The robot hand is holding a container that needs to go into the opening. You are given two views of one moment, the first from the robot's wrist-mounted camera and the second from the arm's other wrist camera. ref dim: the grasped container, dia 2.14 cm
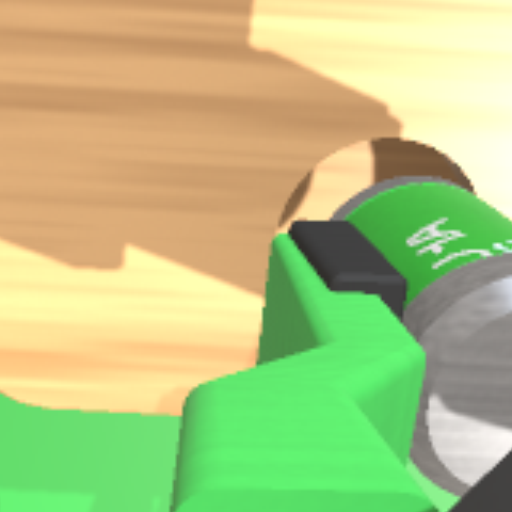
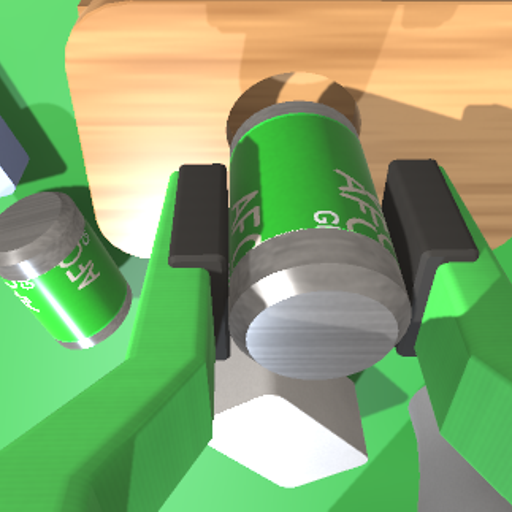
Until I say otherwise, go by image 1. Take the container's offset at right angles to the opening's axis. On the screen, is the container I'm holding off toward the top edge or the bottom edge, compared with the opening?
bottom
